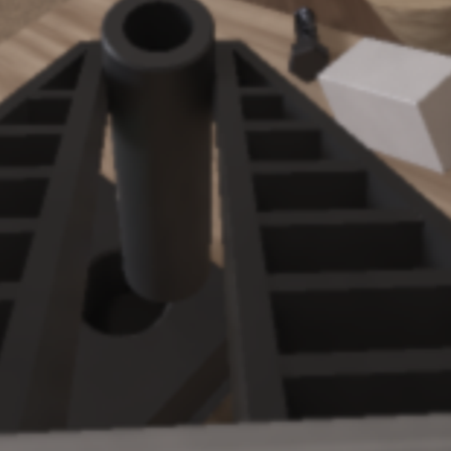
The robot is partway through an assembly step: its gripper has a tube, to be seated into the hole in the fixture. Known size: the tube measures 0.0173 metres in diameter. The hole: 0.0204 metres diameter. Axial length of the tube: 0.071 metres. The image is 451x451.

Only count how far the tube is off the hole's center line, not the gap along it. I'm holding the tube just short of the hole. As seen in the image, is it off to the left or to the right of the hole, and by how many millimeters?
To the right, 9.7 mm

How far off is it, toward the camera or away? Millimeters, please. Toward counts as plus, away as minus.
+6.7 mm

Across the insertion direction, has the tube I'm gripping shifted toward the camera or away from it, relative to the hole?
It has shifted toward the camera.

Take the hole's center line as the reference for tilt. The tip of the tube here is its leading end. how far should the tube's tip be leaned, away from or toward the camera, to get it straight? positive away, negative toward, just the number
+2°

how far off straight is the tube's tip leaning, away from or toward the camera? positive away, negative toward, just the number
-2°

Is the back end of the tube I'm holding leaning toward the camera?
No.
